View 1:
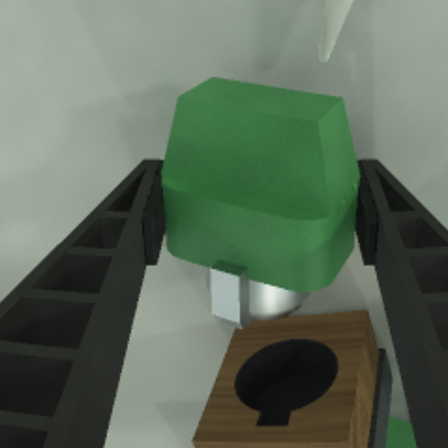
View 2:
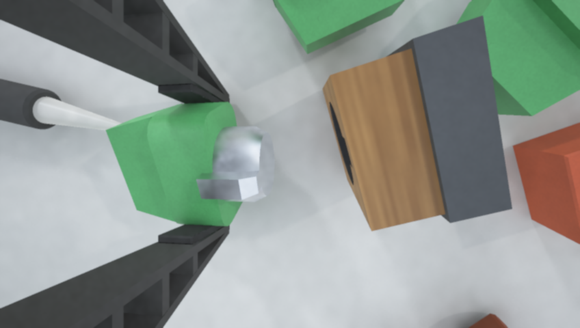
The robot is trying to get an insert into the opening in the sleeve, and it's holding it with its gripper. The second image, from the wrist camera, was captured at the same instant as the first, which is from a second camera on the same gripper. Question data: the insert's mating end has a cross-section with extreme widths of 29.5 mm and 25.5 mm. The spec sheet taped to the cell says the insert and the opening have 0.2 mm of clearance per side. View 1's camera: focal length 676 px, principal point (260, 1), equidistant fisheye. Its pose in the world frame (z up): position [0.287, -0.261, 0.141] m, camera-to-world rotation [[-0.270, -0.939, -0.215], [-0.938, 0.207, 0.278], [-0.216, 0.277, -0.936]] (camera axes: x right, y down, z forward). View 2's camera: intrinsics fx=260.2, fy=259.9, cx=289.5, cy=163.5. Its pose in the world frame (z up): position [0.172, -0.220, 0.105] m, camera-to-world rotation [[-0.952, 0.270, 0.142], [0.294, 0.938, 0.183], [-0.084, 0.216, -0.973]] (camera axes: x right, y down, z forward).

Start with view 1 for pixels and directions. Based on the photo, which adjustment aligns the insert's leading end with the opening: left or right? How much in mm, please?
Left, 1.1 mm
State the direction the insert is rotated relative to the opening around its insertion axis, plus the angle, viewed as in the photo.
clockwise, 13°
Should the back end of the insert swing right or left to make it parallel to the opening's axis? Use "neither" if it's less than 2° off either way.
Left
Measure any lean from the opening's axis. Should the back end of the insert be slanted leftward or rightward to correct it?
It should be slanted leftward.
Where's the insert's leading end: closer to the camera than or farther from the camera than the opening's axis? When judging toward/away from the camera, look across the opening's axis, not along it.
Farther
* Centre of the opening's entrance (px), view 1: (285, 374)
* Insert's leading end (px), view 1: (260, 292)
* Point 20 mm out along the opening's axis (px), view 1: (264, 317)
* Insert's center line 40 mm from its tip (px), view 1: (260, 139)
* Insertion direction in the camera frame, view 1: [0.27, 0.94, 0.21]
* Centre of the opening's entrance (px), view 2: (341, 143)
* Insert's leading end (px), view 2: (267, 164)
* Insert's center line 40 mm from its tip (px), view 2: (159, 164)
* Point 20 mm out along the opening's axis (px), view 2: (280, 161)
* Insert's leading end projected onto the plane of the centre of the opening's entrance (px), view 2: (340, 143)
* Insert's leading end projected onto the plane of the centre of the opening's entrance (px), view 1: (287, 365)
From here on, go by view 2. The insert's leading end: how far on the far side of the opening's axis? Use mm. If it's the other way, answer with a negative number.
+3.3
